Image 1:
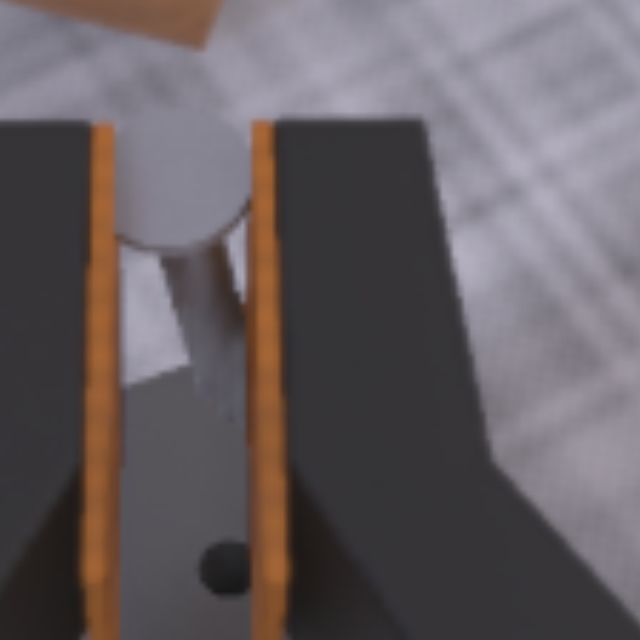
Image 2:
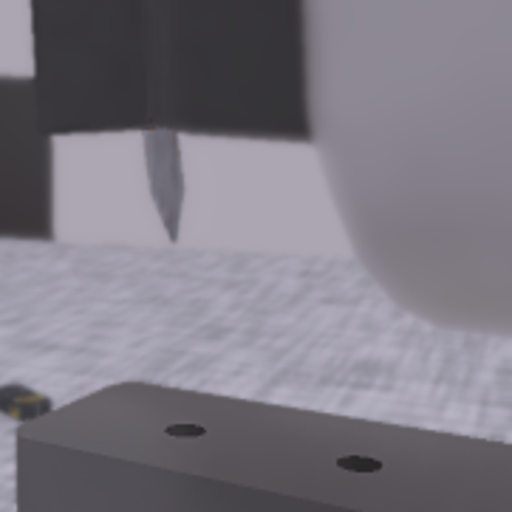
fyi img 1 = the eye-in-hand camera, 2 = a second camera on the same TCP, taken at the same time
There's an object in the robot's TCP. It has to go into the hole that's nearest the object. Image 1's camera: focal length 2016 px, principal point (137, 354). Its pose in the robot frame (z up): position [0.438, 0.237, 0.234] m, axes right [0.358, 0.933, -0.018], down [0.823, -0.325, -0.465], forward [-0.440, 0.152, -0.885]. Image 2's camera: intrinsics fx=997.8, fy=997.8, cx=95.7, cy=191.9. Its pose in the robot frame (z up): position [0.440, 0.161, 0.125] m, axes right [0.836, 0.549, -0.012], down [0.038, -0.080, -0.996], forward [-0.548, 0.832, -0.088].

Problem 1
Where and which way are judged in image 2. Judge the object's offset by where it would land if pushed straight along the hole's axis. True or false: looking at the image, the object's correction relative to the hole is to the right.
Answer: True
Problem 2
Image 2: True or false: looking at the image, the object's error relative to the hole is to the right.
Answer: False
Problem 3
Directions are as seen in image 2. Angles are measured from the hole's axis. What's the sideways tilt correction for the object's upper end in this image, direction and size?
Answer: Right, 7°
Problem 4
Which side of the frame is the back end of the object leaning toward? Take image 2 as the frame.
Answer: Left
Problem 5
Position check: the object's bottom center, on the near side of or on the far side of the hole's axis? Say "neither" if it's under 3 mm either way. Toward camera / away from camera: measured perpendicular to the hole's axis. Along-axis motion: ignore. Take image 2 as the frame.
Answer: neither
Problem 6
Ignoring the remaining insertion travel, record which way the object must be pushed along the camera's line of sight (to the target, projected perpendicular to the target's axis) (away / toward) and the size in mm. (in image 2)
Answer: Toward, 1.7 mm
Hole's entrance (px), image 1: (229, 568)
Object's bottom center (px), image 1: (238, 421)
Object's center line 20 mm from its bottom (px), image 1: (199, 274)
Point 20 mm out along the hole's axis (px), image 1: (235, 461)
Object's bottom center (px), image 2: (174, 243)
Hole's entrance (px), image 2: (185, 430)
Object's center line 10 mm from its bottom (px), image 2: (163, 159)
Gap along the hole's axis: 22.0 mm
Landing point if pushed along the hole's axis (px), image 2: (175, 425)
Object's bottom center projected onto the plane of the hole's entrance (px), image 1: (231, 543)
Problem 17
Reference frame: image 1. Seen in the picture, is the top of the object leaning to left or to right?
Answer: left
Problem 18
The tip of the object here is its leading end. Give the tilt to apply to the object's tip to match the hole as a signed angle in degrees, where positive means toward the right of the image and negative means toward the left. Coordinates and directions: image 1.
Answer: -8°
